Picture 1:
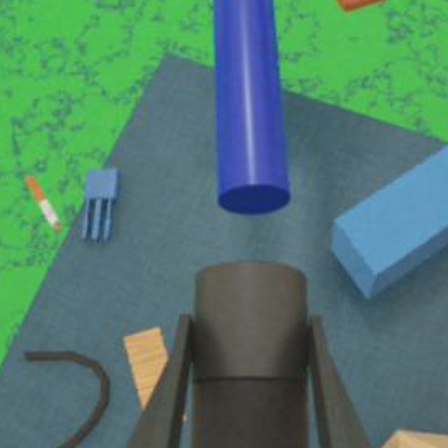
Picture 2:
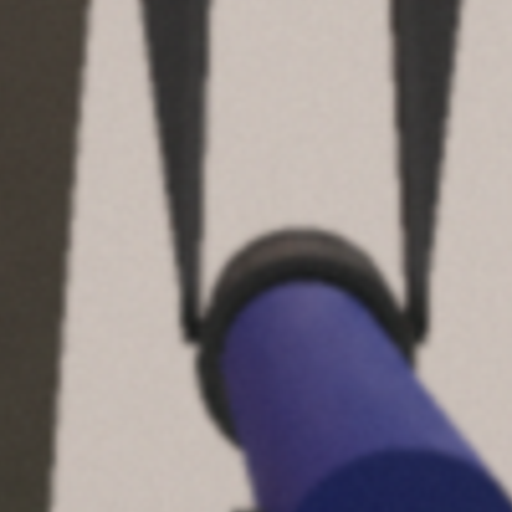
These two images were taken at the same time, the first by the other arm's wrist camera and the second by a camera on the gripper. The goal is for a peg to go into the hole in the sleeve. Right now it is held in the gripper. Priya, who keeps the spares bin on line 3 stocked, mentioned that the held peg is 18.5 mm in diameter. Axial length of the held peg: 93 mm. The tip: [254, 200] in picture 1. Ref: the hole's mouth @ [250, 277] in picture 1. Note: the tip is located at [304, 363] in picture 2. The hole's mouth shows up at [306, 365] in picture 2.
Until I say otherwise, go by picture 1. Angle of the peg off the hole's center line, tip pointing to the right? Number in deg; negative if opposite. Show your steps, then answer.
Tip at [254, 200]
50 mm back along its center line: [245, 42]
If it were straight, that would be at [255, 40]
The difference has a component of 10.0 px to the left
At about 3.46 px/mm, that's 10.0 / 3.46 = 2.9 mm
Its back end leans asin(2.9 / 50) = 3° that way, so its tip points to the right
Answer: 3
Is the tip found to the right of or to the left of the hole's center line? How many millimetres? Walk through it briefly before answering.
Tip at [254, 200], hole at [250, 277]
Gap along the axis ≈ 19.5 mm
Pushed straight in, it lands at [253, 274]
Its miss has a component of 2.7 px to the right
Scale that way ≈ 4.12 px/mm
Offset = 2.7 / 4.12 = 0.7 mm
Answer: Right, 0.7 mm
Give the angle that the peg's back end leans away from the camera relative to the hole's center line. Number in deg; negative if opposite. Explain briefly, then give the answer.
Tip at [254, 200]
50 mm back along its center line: [245, 42]
If it were straight, that would be at [255, 40]
The difference has a component of 2.5 px further from the camera
At about 2.06 px/mm, that's 2.5 / 2.06 = 1.2 mm
Its back end leans asin(1.2 / 50) = 1° that way, so its tip points nearer to the camera
Answer: 1
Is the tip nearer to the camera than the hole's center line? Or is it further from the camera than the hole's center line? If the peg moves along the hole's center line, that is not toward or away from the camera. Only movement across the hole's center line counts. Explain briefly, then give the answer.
Tip at [254, 200], hole at [250, 277]
Gap along the axis ≈ 19.5 mm
Pushed straight in, it lands at [253, 274]
Its miss has a component of 3.5 px nearer to the camera
Scale that way ≈ 1.19 px/mm
Offset = 3.5 / 1.19 = 2.9 mm
Answer: Nearer
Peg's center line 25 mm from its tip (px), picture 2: [322, 402]
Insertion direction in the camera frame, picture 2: [-0.09, 0.04, 1.00]
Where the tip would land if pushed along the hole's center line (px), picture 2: [301, 341]
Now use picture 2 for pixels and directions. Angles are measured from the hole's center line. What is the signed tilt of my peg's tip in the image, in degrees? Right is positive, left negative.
-3°
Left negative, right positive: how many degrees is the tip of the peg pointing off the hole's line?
-3°
